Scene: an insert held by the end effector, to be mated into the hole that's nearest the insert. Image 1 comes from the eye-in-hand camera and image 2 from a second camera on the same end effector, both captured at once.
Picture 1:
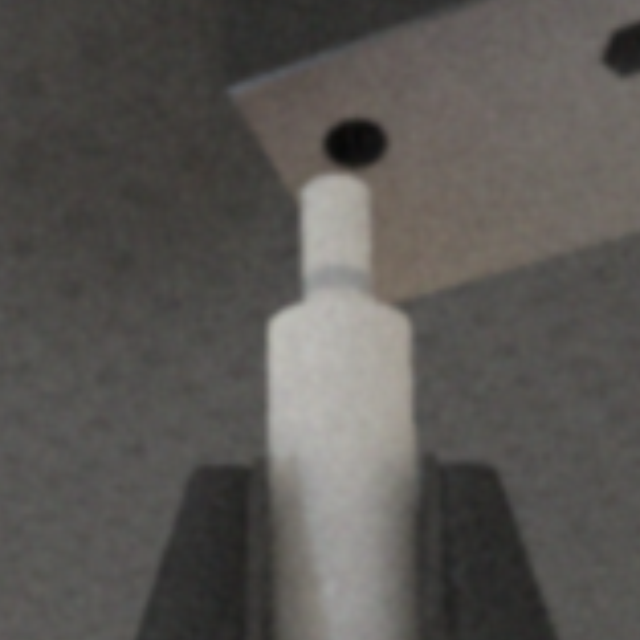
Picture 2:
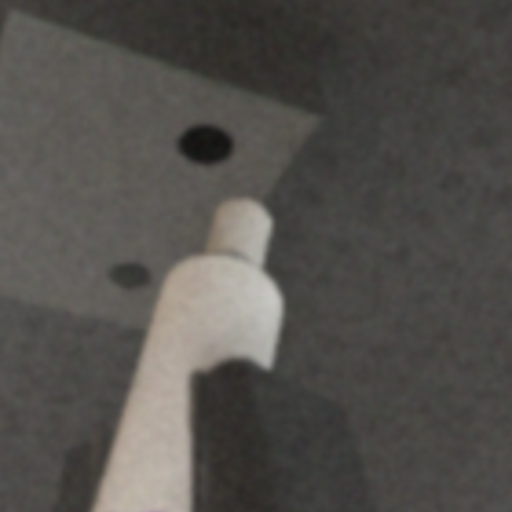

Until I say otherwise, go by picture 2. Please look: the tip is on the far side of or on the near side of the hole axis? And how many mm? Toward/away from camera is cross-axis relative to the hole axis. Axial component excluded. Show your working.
Picture 2: tip at (243,220), hole at (205,145)
Picture 1: tip at (335,192), hole at (355,144)
Let g be the gap along the axis, d the offset away from picture 2's camera, and s the offset to the right in picture 2
s ≈ 4.1 mm
In picture 2 it looks 7.1 mm out along the axis: 0.74 g + 0.68 d - 0.02 s = 7.1
In picture 1 it looks 3.6 mm out along the axis: 0.68 g - 0.46 d - 0.57 s = 3.6
Solving: g = 9.1 mm, d = 0.6 mm
Answer: 0.6 mm to the far side

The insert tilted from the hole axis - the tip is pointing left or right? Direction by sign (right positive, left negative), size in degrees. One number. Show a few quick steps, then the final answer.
Tip at (243,220)
30 mm back along its center line: (185,444)
If it were straight, that would be at (240,486)
The difference has a component of 55.8 px left
At about 11.21 px/mm, that's 55.8 / 11.21 = 5.0 mm
Its rear end leans asin(5.0 / 30) = 10° that way, so its tip points right
Answer: 10

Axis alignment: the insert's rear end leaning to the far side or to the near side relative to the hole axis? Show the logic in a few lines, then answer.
If it were straight, the insert would be seen about 51° from end-on
It's seen about 40° from end-on
Its rear end leans 51 - 40 = 11° to the near side, so its tip points to the far side
Answer: near side

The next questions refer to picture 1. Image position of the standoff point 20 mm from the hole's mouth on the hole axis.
(371,320)

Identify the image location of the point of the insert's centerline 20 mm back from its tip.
(341,419)

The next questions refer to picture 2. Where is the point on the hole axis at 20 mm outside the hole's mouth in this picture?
(201,304)

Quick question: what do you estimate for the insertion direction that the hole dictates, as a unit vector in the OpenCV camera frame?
[0.02, -0.93, 0.38]

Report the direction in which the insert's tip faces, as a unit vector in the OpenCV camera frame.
[0.18, -0.81, 0.56]

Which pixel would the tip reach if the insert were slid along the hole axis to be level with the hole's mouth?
(243,150)

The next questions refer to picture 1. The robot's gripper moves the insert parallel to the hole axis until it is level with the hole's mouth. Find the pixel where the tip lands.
(329,114)
